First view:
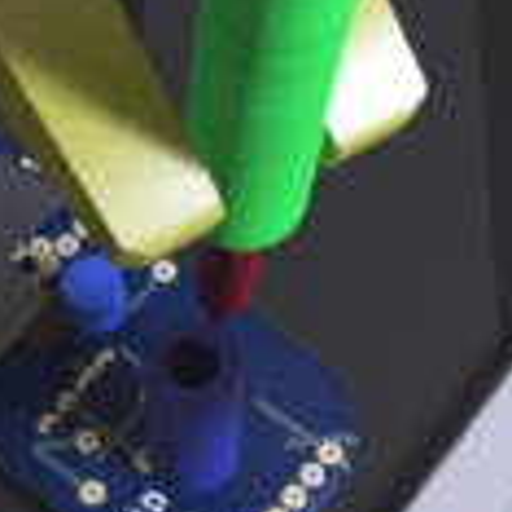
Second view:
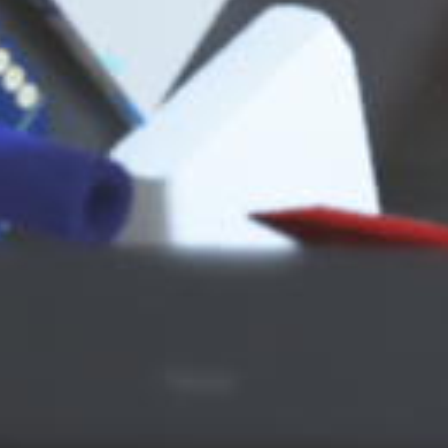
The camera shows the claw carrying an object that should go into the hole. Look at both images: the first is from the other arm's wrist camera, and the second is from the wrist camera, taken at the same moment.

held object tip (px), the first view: [216, 320]
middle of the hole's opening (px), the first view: [191, 362]
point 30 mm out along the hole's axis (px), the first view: [190, 145]
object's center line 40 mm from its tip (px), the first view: [267, 51]
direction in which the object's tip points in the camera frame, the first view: [-0.06, 0.46, 0.89]
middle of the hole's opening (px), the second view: [102, 204]
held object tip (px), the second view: [246, 215]
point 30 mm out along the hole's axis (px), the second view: [436, 303]
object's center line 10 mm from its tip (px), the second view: [365, 237]
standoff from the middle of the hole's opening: 0.0114 m
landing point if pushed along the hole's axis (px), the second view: [127, 180]
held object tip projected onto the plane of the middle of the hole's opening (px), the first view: [215, 394]
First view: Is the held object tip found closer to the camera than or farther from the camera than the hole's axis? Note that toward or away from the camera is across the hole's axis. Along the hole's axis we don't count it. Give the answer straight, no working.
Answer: closer
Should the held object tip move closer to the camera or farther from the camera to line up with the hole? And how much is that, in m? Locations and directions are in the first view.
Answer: farther, 0.0026 m
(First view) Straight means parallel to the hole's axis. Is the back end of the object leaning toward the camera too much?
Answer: Yes
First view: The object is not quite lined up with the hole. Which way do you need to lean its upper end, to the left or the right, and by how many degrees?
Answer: To the left, 4°
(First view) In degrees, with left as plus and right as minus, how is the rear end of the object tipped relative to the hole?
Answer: -4°
